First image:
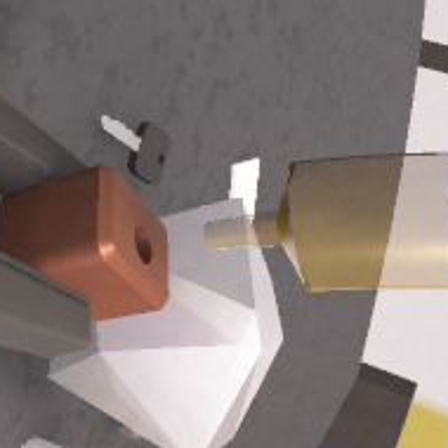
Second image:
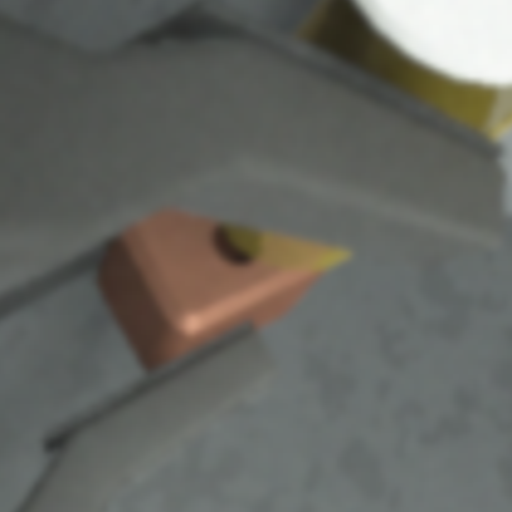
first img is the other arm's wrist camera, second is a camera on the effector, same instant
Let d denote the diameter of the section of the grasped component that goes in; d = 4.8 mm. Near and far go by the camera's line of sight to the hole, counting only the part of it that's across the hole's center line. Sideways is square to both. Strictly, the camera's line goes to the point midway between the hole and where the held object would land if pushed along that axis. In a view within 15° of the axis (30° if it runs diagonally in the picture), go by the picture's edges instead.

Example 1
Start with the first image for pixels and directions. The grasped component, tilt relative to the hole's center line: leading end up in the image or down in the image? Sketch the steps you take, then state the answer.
Leading end at (208, 235)
30 mm back along its center line: (432, 220)
If it were straight, that would be at (429, 208)
The difference has a component of 12.0 px down in the image
At about 7.7 px/mm, that's 12.0 / 7.7 = 1.6 mm
Its tail end leans asin(1.6 / 30) = 3° that way, so its leading end points up in the image
So: Up
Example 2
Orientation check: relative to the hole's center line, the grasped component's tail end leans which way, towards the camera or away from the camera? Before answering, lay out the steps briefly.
If it were straight, the grasped component would be seen about 75° from end-on
It's seen about 72° from end-on
Its tail end leans 75 - 72 = 3° towards the camera, so its leading end points away from the camera
So: Towards
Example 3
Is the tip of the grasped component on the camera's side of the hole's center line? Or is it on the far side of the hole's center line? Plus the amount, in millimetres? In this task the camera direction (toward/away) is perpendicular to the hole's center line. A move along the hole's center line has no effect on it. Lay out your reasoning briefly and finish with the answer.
The first image: leading end at (208, 235), hole at (143, 244)
The second image: leading end at (255, 227), hole at (238, 240)
Let g be the gap along the axis, d the offset away from the first image's camera, and s the offset downward in the first image
s ≈ 0.5 mm
In the first image it looks 9.0 mm out along the axis: 0.94 g + 0.35 d = 9.0
In the second image it looks 2.1 mm out along the axis: 0.46 g + 0.89 d + 0.05 s = 2.1
Solving: g = 10.8 mm, d = -3.2 mm
So: 3.2 mm to the camera's side
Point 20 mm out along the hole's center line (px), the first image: (276, 220)
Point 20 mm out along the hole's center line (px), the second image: (291, 165)
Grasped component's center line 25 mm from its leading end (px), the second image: (339, 137)
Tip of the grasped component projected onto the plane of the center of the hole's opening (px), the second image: (228, 265)
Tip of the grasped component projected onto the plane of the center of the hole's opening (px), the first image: (136, 250)
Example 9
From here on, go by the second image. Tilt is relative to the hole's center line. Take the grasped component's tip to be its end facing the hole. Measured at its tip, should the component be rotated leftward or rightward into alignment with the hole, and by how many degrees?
Rightward, 2°
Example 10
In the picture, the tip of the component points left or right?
left
